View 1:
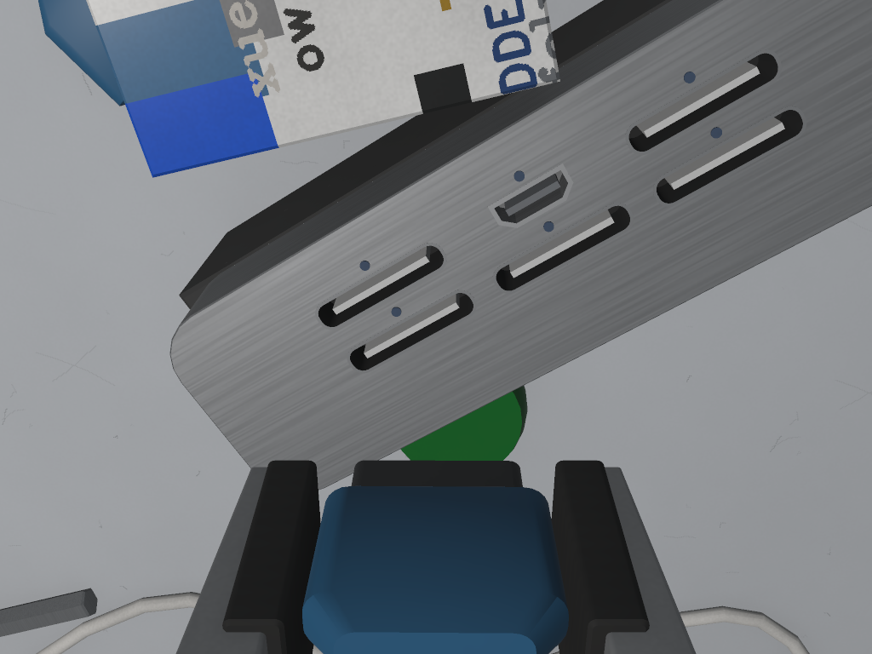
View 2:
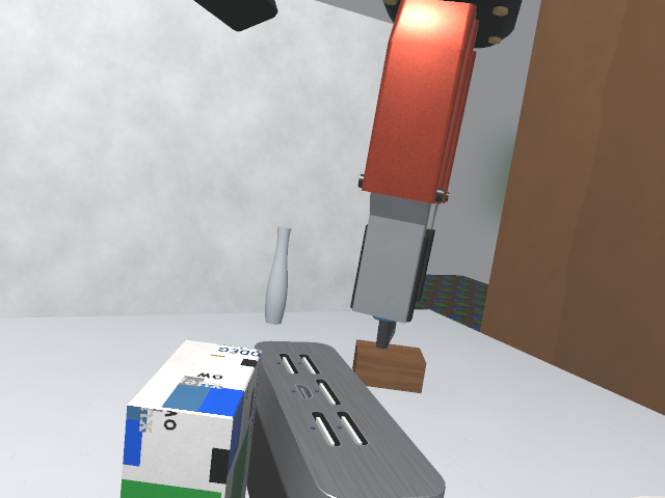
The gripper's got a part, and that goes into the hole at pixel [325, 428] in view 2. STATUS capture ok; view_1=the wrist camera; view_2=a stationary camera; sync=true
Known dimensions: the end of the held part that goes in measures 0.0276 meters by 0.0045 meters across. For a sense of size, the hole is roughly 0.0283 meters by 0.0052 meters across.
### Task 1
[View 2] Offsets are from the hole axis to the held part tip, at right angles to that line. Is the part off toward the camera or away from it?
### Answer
away
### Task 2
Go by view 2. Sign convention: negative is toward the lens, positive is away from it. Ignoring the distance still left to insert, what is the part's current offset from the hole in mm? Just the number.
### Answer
10
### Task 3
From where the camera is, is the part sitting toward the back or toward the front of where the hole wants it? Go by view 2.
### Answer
back
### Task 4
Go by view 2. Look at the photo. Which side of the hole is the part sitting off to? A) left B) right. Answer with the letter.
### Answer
B
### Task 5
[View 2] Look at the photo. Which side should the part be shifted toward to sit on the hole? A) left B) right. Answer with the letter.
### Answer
A
